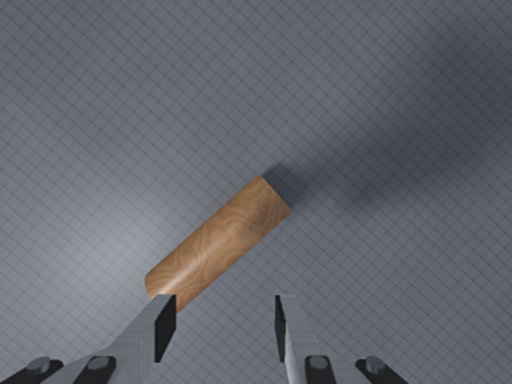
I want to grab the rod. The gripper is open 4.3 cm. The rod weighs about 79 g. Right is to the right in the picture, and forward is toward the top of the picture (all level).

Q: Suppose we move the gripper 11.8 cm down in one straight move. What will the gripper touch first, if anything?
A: The rod
